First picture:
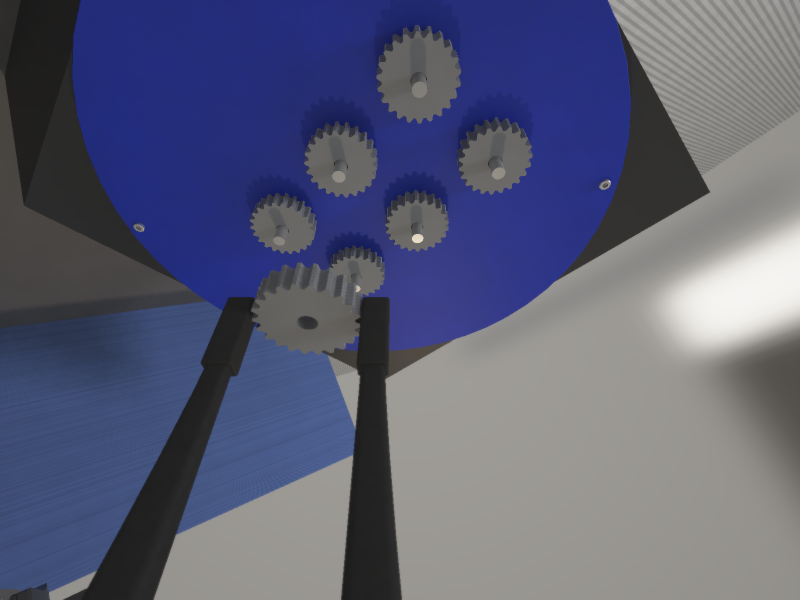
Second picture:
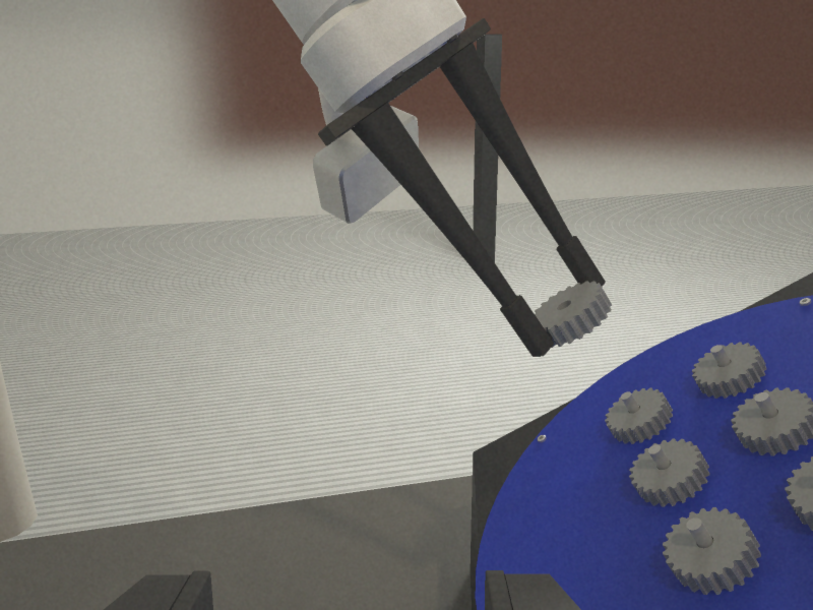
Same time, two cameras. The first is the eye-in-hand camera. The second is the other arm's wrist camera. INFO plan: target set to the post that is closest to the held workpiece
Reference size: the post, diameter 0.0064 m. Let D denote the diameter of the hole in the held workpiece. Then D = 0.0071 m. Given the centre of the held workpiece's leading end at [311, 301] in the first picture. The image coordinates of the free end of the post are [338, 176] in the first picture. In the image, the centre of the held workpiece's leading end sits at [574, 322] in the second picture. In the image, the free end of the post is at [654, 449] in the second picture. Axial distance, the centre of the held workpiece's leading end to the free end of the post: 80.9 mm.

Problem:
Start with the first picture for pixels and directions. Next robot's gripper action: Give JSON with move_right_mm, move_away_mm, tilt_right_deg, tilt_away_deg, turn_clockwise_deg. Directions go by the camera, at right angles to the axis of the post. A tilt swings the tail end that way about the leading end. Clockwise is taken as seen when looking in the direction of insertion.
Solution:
{"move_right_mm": 0.7, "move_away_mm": -1.9, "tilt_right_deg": 0, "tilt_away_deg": 0, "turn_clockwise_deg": 0}
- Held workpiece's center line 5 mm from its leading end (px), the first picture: [309, 312]
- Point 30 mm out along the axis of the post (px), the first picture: [331, 212]
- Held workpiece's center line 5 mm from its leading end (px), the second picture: [569, 313]
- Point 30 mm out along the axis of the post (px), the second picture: [625, 403]
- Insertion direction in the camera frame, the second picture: [0.56, 0.79, 0.26]
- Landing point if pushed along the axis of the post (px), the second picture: [656, 451]
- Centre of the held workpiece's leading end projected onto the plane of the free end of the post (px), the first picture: [336, 179]

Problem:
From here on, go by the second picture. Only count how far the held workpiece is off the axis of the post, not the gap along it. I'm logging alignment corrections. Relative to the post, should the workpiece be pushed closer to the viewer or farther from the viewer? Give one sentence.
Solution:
It should be pushed farther from the viewer.

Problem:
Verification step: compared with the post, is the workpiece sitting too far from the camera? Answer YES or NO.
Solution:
NO
